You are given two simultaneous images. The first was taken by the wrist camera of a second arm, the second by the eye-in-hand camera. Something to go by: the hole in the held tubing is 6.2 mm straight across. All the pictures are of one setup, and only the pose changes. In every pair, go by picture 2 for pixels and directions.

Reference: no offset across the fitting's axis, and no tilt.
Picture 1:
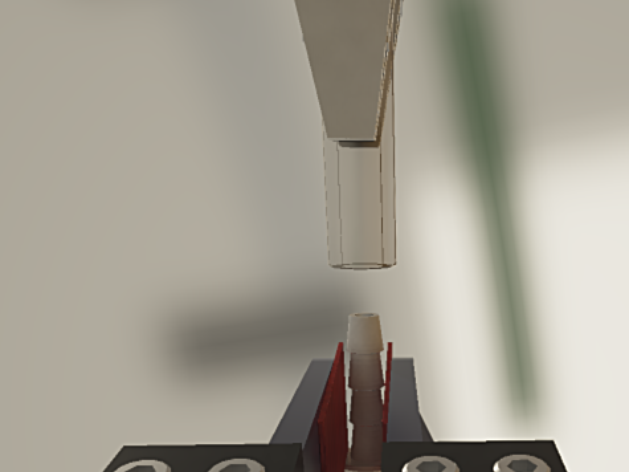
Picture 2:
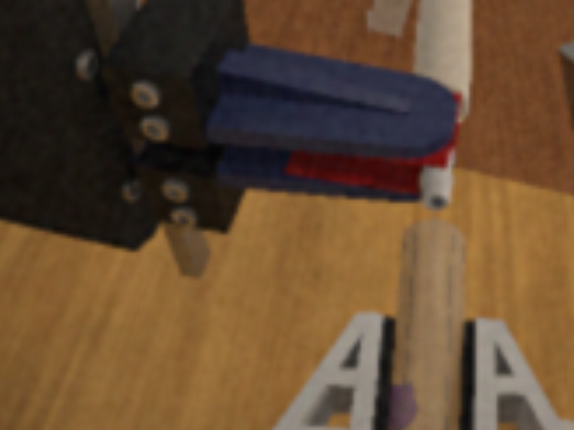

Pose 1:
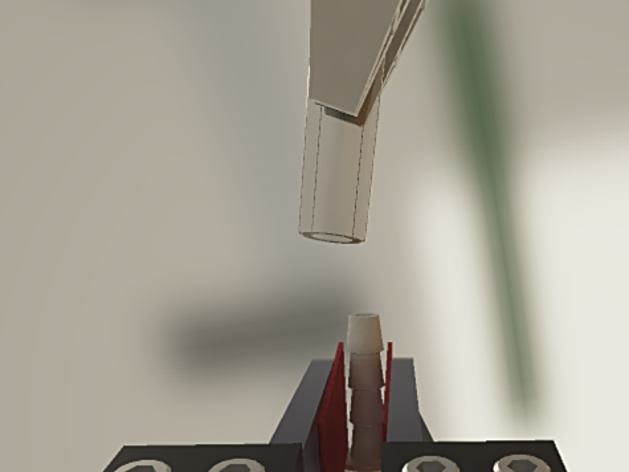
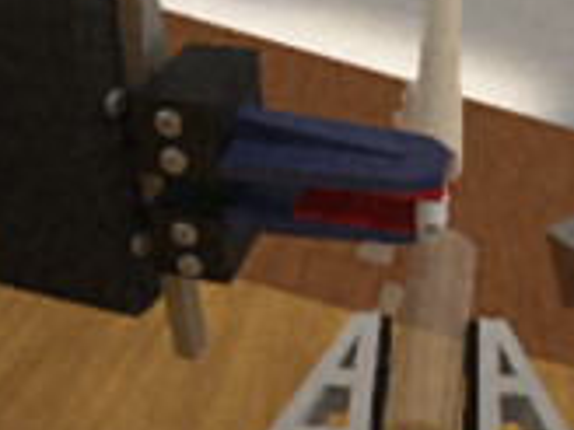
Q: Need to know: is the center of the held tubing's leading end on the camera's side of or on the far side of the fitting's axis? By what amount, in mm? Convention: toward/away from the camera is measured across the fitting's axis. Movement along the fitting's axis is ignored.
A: camera's side, 4.6 mm
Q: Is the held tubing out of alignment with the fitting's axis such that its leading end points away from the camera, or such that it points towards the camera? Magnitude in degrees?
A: towards, 8°
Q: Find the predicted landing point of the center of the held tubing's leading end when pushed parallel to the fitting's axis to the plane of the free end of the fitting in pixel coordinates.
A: (445, 211)
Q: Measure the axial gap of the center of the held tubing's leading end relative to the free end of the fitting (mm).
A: 11.2 mm

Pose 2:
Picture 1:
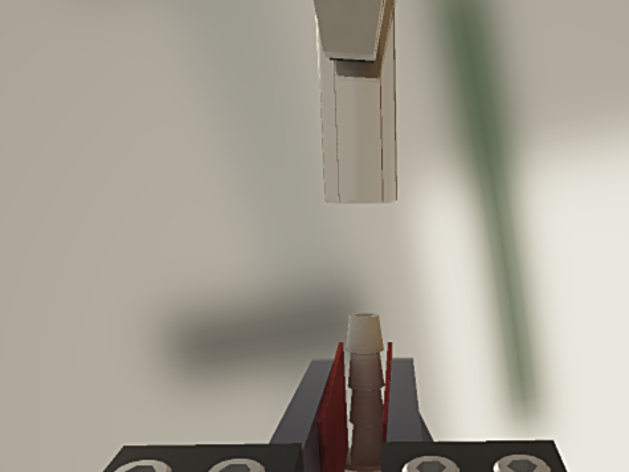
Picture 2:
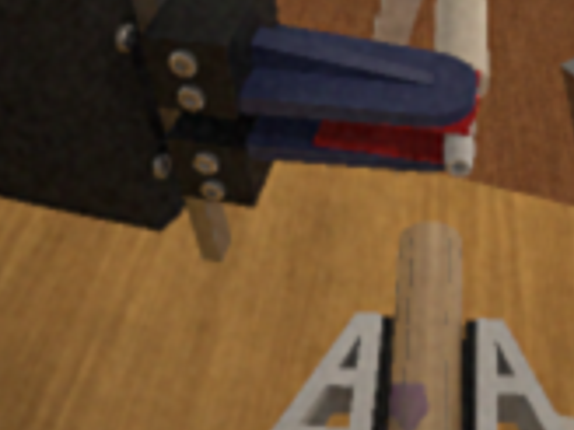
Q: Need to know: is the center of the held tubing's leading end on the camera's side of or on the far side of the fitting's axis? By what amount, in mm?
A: far side, 0.3 mm
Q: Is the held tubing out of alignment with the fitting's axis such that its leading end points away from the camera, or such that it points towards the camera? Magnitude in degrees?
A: 0°
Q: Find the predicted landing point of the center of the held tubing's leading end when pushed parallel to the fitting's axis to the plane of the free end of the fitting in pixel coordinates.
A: (433, 168)
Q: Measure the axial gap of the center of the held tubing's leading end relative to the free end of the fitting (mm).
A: 16.3 mm

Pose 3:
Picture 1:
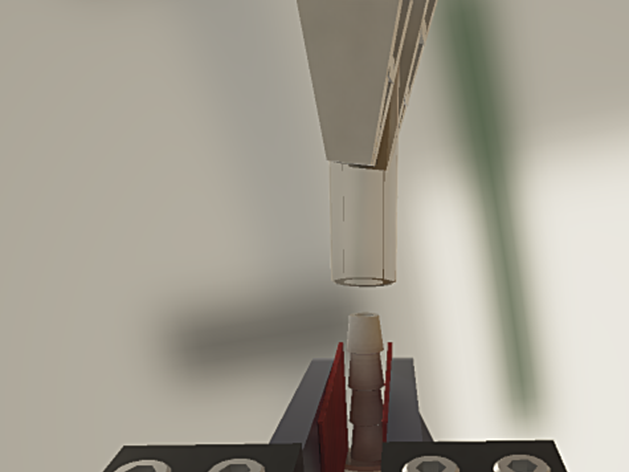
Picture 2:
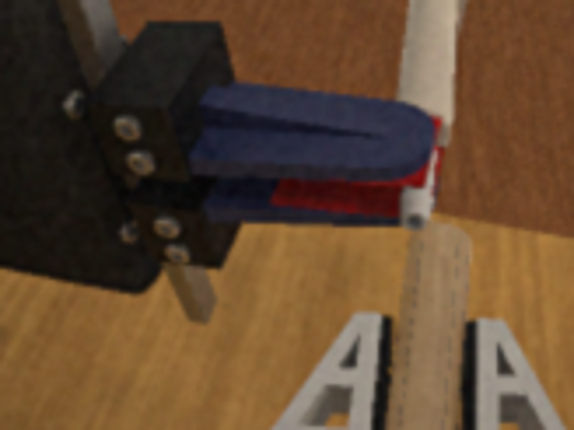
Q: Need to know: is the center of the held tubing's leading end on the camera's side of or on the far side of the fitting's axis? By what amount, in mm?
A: camera's side, 0.6 mm
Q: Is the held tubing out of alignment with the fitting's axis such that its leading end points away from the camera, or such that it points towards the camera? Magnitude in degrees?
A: towards, 2°
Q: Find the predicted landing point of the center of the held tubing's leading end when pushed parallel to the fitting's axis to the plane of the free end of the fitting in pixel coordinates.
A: (440, 221)
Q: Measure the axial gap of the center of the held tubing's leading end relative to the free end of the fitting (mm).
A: 4.4 mm
